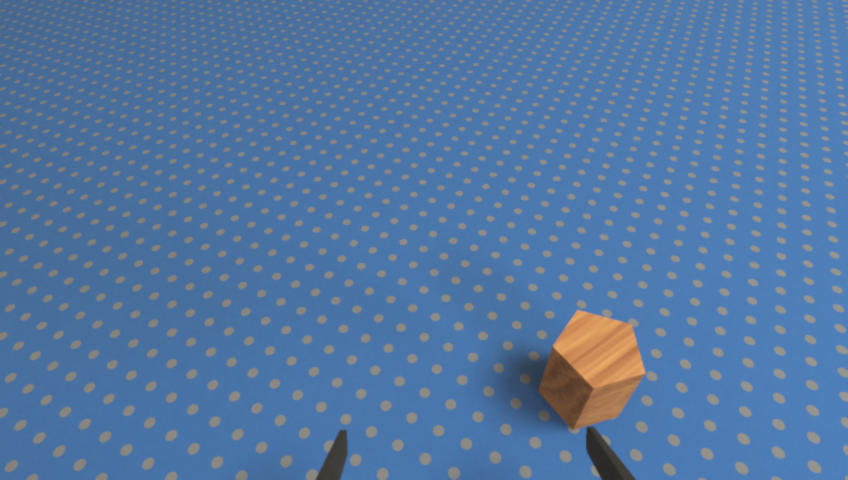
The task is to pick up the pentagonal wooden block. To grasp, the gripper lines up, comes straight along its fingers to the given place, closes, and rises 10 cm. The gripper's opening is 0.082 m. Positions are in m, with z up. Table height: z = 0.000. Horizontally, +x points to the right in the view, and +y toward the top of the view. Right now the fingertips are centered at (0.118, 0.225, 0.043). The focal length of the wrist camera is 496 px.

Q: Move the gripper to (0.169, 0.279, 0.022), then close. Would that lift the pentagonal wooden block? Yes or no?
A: Yes
